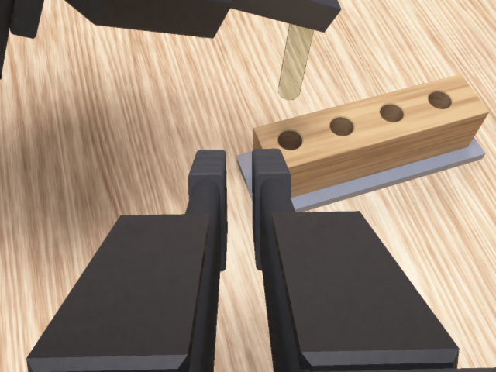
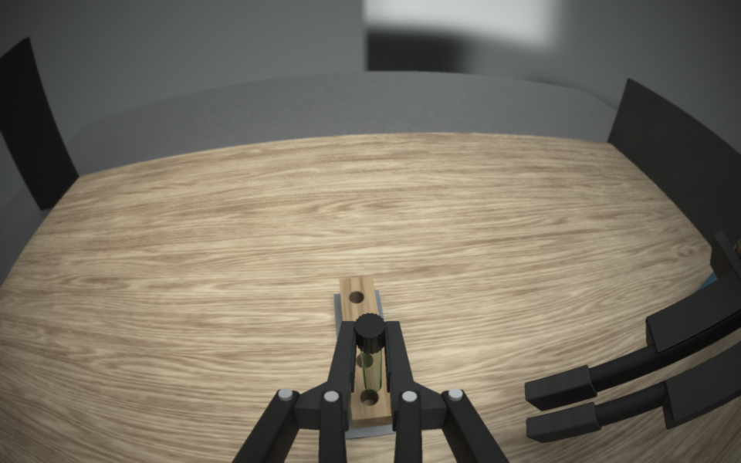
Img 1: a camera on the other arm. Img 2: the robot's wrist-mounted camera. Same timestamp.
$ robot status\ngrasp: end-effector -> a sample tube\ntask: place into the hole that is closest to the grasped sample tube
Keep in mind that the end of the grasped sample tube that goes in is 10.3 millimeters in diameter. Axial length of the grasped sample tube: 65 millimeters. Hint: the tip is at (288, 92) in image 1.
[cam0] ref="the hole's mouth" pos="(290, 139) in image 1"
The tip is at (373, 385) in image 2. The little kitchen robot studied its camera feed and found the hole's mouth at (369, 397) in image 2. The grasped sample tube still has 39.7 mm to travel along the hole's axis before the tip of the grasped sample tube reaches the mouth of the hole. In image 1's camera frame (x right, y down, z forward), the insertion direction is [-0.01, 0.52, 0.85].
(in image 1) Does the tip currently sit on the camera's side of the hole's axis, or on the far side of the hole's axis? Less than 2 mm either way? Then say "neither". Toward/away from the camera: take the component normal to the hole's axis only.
Camera's side

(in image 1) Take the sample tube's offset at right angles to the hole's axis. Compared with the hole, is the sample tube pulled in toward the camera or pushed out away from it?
Pulled in

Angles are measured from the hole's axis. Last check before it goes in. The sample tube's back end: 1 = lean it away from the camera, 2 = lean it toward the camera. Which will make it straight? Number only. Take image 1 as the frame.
2

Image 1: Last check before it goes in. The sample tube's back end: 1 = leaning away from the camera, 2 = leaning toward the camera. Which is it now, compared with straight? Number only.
1

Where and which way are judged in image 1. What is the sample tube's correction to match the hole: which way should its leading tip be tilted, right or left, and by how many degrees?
Right, 4 degrees

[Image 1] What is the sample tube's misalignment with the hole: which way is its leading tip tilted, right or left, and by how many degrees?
Left, 4 degrees

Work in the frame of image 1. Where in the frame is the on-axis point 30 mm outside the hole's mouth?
(294, 101)

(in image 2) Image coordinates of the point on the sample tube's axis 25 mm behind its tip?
(372, 366)

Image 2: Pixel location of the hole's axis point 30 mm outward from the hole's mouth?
(369, 383)

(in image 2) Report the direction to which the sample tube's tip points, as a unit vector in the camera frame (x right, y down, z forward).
[0.03, 0.78, 0.62]

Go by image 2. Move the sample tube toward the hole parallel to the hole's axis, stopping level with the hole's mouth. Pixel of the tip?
(372, 402)

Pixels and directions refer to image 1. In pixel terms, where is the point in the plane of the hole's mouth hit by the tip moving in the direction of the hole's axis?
(283, 144)
